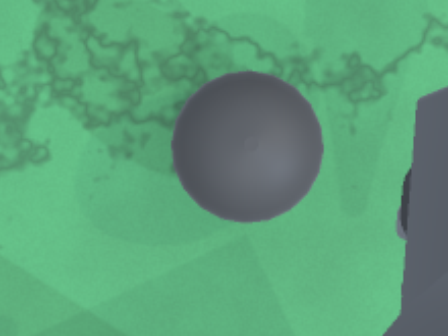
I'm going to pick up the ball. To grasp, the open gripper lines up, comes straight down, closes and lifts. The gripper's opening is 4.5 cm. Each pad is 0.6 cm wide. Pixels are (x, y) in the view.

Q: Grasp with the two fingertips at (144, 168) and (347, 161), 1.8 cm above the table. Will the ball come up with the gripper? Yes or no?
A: Yes
